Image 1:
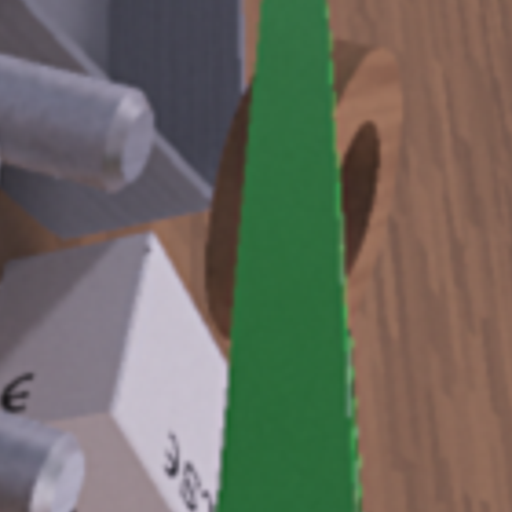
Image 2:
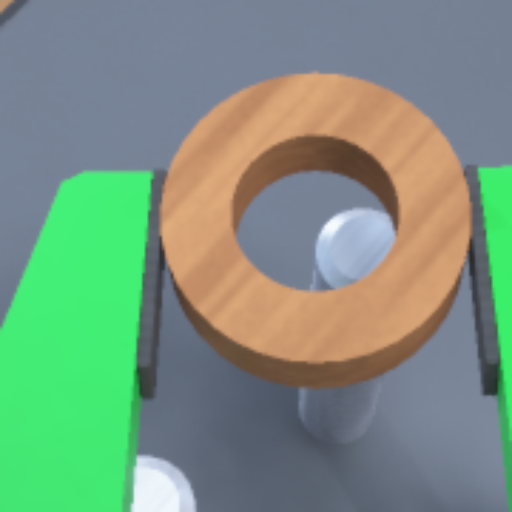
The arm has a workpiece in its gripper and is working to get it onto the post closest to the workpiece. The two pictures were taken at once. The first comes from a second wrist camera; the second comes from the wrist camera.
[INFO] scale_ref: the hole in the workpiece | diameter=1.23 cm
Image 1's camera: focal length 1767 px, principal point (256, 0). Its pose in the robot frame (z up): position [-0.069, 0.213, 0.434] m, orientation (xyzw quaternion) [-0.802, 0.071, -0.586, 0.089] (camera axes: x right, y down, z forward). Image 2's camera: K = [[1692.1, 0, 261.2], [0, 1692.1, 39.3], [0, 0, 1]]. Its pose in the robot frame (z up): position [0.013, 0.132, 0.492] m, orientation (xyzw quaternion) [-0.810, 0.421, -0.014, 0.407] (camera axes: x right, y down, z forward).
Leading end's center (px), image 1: (264, 184)
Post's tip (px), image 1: (138, 144)
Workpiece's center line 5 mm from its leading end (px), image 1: (330, 199)
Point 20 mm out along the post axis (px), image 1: (385, 210)
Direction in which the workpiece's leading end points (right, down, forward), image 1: [-0.93, -0.18, 0.32]
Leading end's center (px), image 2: (315, 244)
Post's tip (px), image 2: (365, 248)
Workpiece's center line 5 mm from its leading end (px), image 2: (315, 220)
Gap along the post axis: 12 mm
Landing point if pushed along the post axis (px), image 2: (309, 299)
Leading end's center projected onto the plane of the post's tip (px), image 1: (108, 142)

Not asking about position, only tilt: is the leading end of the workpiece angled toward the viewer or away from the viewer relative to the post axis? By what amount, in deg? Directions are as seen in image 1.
2° away

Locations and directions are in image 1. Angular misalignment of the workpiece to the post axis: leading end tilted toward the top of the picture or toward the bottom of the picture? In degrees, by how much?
2° down

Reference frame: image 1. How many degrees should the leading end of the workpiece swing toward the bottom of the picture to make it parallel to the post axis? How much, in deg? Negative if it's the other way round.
-2

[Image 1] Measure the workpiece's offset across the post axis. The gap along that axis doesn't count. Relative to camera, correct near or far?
Far

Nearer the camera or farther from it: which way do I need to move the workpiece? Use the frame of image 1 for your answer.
Farther from it.

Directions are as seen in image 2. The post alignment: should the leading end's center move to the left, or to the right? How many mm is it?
4 mm right

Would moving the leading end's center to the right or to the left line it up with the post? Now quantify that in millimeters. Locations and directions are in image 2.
4 mm right
